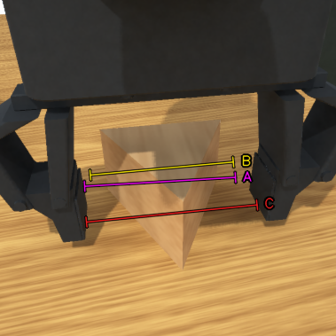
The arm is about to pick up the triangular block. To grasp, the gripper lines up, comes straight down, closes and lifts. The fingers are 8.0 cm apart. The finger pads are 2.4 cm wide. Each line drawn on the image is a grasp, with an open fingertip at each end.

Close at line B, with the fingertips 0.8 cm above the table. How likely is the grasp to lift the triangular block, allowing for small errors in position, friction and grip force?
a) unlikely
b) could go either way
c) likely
c
